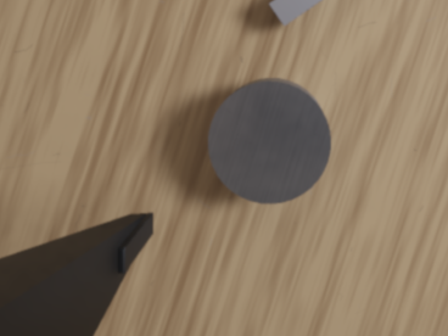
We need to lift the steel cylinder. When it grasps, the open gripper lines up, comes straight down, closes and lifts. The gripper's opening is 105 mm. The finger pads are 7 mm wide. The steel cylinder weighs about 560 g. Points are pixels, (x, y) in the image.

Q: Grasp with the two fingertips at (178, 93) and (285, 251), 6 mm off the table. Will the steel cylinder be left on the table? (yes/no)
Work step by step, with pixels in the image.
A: Way in: clear.
The fingers overlap it by 17 mm from their tips.
They meet a corner or a slope.
That's too steep for friction to hold.
Answer: yes
